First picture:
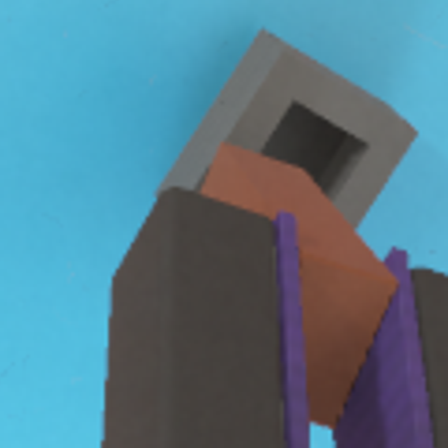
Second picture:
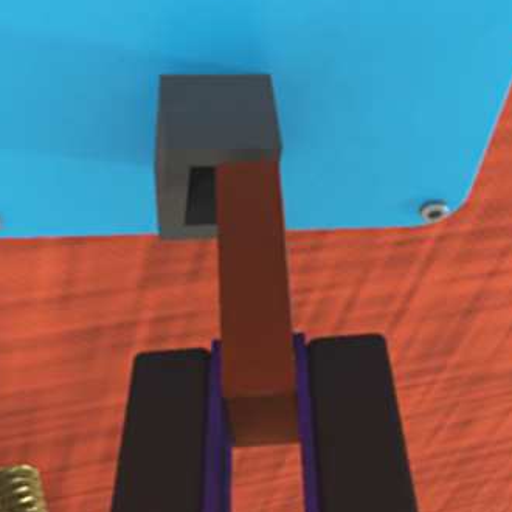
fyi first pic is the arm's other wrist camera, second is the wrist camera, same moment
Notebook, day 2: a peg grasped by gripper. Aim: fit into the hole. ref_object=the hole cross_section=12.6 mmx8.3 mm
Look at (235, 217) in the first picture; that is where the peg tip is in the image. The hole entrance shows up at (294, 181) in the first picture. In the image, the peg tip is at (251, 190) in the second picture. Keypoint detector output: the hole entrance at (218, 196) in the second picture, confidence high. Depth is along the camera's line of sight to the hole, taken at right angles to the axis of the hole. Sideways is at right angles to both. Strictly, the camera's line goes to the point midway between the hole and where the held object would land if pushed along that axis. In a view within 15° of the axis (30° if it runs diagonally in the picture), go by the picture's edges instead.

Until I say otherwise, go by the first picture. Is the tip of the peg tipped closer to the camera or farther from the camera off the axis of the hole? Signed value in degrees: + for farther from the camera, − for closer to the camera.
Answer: -3.5
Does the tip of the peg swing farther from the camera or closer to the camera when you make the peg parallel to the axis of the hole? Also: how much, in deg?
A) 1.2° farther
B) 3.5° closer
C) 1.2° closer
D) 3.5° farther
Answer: D
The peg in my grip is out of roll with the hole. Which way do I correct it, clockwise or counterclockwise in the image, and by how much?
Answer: Clockwise, by 10.9°.
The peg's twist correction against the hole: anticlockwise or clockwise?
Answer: The twist correction is clockwise.
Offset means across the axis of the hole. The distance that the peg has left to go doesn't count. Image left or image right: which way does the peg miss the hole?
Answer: Image left
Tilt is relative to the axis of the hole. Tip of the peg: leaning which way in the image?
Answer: Left
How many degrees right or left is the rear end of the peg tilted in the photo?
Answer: 1.7° right.
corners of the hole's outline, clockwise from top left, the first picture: (293, 99), (370, 145), (294, 261), (217, 217)
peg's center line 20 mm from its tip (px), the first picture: (284, 290)
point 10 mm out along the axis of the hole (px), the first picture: (313, 209)
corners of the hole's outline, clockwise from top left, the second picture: (189, 166), (254, 164), (244, 224), (184, 225)
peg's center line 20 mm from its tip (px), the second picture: (258, 326)
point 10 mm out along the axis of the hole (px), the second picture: (225, 259)
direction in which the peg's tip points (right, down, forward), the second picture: [-0.03, -0.73, 0.68]
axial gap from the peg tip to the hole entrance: 3.0 mm
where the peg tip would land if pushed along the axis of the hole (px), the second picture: (248, 171)
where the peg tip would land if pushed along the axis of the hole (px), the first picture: (231, 208)
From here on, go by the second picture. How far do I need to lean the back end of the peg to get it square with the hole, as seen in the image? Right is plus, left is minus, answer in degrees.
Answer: 3.8°
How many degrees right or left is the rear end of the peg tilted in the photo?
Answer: 3.8° left.
